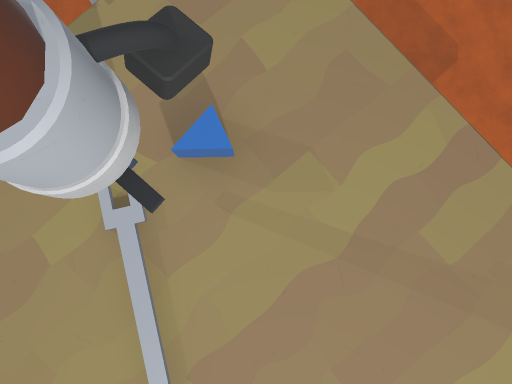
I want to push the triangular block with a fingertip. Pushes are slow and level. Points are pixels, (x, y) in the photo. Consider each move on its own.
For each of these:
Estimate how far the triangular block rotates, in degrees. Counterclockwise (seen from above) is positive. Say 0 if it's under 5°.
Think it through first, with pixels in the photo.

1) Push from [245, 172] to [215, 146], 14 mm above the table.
Center of mass: [207, 138]
The line of the push goes through the center of mass.
The fingertip meets that side 48° from head-on, so it slides along it, and the force ends up right of the center of mass.
That turns it counterclockwise.
Answer: 19

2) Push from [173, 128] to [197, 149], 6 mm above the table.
Center of mass: [207, 138]
Looking along the push, its line passes 11 mm right of the center of mass.
Pushing on the right turns it counterclockwise.
Answer: 35
